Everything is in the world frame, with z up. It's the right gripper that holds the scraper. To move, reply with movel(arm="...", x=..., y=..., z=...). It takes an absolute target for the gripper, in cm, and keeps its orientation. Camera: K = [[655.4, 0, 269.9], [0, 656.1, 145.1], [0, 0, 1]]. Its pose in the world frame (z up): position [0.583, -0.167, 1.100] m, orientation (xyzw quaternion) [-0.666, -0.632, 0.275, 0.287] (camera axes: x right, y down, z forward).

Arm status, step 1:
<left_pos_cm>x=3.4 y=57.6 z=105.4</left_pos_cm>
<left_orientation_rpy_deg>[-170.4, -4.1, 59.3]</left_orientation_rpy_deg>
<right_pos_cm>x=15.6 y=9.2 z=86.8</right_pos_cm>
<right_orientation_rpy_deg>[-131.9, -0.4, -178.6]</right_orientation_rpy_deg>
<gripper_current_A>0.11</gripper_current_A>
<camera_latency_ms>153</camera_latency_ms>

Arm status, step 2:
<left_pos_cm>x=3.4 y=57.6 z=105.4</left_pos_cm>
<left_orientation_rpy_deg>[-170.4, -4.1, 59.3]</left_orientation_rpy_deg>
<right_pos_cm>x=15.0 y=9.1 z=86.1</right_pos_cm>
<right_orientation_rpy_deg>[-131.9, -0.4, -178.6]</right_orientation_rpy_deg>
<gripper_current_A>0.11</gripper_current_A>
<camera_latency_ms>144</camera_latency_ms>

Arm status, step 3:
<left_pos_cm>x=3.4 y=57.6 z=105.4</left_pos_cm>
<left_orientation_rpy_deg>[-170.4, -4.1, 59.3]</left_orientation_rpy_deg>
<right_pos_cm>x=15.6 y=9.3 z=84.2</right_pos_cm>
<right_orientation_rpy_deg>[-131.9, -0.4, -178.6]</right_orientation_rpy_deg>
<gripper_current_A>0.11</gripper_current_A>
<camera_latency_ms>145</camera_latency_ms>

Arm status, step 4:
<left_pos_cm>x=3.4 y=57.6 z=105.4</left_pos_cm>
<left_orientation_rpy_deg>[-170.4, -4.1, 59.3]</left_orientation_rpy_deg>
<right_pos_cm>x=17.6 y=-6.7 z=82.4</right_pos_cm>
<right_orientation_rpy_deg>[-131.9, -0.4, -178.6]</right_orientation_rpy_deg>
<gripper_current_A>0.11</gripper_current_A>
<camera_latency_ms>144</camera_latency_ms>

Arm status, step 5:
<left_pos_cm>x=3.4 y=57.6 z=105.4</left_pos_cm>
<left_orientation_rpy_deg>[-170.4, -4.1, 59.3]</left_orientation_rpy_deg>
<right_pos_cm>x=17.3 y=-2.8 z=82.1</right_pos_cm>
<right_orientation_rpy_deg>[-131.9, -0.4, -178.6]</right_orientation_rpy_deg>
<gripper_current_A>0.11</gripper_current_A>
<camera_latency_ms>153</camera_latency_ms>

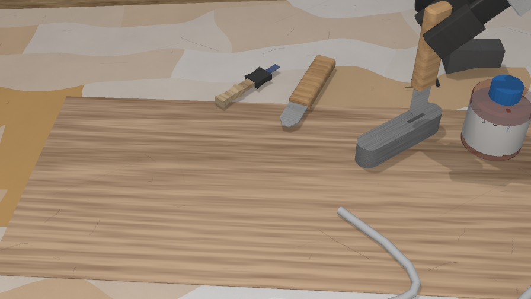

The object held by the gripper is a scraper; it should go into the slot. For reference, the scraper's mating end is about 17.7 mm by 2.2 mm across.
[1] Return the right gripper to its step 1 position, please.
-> movel(arm="right", x=15.6, y=9.2, z=86.8)
